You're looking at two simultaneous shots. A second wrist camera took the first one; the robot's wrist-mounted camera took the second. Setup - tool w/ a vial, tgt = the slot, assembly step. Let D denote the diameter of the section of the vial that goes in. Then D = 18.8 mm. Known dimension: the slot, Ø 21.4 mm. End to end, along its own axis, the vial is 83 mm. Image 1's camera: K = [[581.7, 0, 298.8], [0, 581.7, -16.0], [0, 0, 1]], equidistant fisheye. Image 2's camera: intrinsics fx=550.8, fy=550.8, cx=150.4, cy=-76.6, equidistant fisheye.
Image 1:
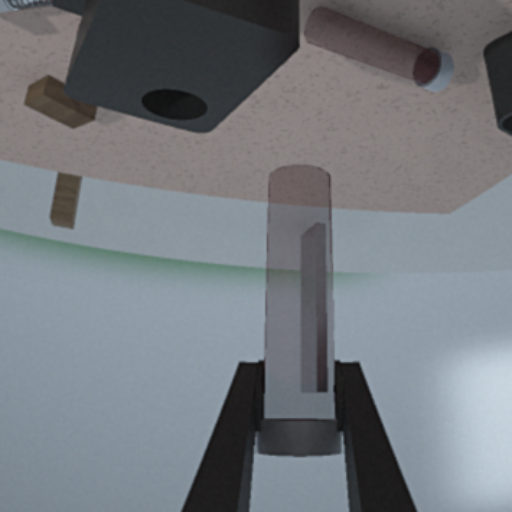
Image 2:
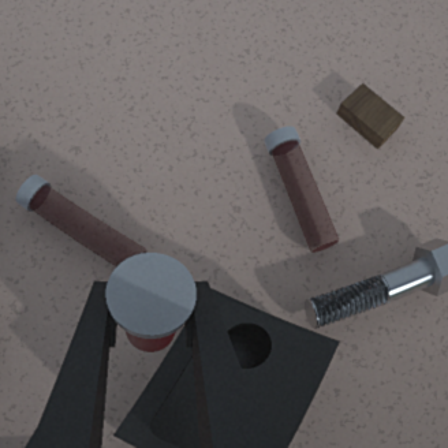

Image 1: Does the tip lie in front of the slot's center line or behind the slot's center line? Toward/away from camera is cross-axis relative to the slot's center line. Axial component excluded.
behind

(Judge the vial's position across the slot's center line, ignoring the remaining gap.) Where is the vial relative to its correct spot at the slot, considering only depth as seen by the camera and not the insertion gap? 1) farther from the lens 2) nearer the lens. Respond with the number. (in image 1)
1

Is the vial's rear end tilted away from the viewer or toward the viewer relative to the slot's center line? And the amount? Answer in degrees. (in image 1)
toward, 1°
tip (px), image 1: (299, 175)
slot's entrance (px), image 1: (174, 105)
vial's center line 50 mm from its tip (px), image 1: (299, 337)
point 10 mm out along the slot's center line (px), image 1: (170, 133)
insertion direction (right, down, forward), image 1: [0.00, -0.77, 0.64]
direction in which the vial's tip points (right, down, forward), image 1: [0.00, -0.76, 0.65]
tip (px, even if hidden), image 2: (150, 330)
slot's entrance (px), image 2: (246, 345)
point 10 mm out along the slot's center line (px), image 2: (250, 343)
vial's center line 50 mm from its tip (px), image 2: (150, 311)
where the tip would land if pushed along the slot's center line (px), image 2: (150, 336)
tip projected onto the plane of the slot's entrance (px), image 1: (299, 115)

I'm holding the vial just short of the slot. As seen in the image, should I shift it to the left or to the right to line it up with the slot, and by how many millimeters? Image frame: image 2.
To the right, 39.8 mm

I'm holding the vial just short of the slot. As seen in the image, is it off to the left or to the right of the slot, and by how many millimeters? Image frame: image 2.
To the left, 39.8 mm
